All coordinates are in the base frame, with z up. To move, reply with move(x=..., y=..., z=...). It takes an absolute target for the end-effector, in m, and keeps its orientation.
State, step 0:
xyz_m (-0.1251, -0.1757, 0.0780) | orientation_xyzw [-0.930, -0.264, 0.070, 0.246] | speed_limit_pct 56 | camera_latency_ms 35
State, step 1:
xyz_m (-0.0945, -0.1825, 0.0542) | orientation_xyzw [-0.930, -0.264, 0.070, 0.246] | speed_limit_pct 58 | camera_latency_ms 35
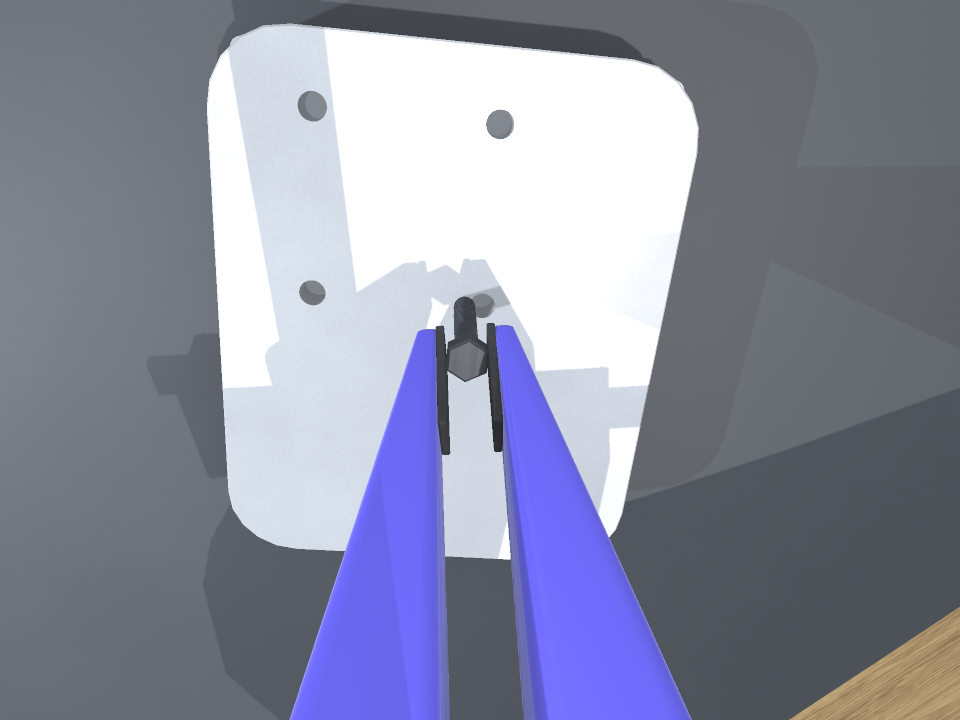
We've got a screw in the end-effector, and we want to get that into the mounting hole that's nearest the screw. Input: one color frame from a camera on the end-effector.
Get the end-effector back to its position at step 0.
move(x=-0.1251, y=-0.1757, z=0.0780)
